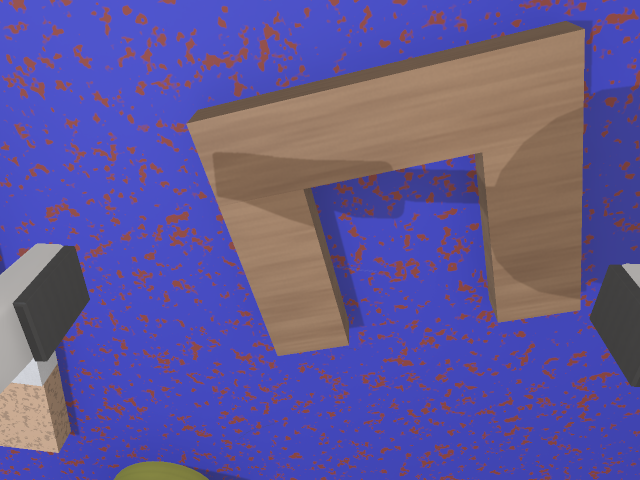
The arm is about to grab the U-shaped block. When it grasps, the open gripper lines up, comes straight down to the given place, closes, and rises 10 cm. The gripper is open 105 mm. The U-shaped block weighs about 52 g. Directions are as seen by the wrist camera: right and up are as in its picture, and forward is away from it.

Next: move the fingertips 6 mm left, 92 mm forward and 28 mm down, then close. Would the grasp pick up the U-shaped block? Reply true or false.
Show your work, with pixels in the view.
Open fingertips: (178, 328) and (451, 339)
Their height above the table: 6 mm
Way in: clear.
The fingers overlap it by 7 mm from their tips.
Width at the pads: 29 mm
Once gripped, the pads press on it about 10° from head-on.
Weight: about 52 g
Center of mass: (395, 195), 66 mm horizontally from the middle of where it's gripped
The pads can hold that.
Answer: true

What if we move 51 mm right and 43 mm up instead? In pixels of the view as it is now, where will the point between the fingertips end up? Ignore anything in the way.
(583, 70)

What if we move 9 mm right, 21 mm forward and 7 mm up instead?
(371, 247)

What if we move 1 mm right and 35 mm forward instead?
(336, 271)
